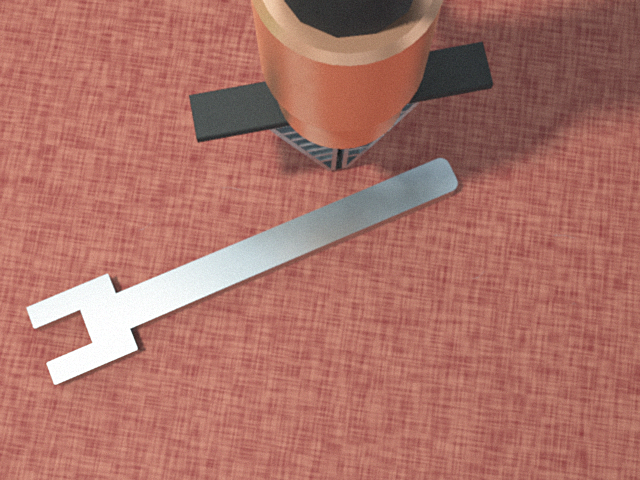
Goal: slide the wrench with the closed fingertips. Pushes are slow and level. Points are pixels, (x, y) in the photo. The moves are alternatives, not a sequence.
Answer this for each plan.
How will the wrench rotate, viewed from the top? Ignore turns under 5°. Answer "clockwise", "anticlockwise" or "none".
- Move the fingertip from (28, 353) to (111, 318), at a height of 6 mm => none
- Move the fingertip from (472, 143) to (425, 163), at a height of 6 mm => none
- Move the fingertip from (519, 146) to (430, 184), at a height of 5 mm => none
